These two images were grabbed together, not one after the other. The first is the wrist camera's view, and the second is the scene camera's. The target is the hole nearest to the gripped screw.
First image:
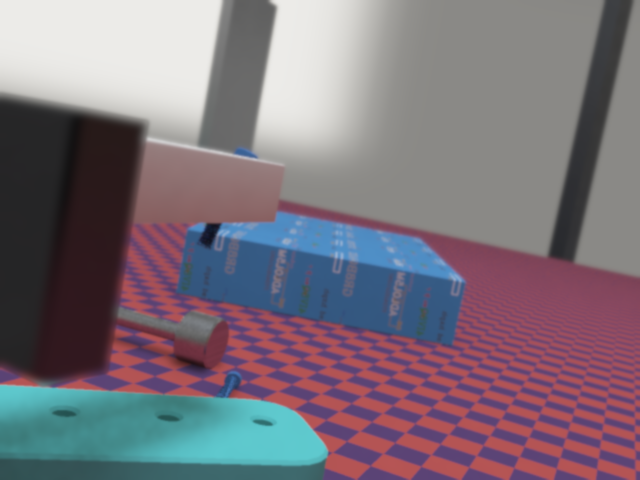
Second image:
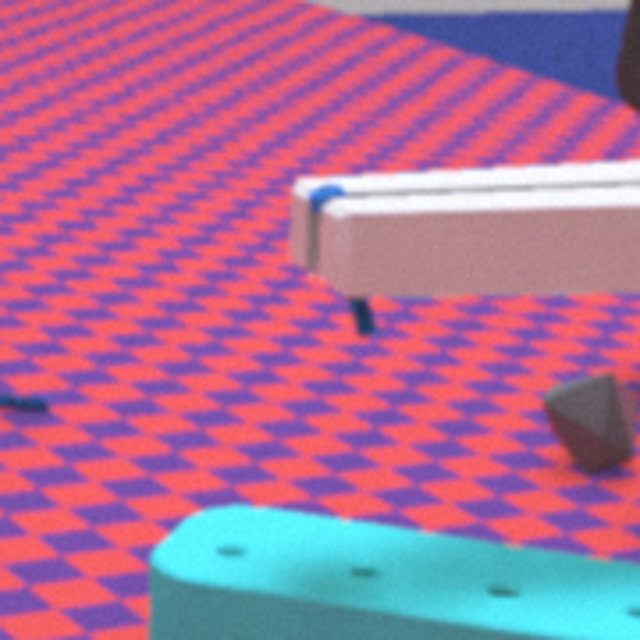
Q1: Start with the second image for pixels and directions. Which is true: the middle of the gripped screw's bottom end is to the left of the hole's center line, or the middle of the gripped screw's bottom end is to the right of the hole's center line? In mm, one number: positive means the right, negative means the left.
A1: -1.5

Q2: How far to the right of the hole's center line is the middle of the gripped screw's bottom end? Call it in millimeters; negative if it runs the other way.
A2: -1.5

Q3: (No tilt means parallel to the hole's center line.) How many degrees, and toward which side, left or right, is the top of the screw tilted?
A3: 19 degrees, left

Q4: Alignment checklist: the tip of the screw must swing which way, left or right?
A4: left

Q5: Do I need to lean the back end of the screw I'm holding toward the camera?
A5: No.

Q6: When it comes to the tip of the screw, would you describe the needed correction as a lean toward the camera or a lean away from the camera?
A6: Toward
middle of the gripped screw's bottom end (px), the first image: [203, 246]
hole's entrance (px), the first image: [168, 415]
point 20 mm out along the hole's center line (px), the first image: [186, 312]
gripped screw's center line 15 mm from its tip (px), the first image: [238, 174]
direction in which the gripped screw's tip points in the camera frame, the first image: [-0.41, 0.90, -0.15]
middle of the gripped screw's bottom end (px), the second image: [368, 333]
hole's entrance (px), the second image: [365, 569]
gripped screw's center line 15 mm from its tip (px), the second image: [334, 222]
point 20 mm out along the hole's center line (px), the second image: [374, 424]
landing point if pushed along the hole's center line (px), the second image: [354, 571]
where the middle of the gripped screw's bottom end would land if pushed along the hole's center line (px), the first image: [174, 413]

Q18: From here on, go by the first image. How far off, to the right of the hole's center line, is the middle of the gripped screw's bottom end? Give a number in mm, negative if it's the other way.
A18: 0.9

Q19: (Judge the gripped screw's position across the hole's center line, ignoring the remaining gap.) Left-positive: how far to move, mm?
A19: 0.9 mm
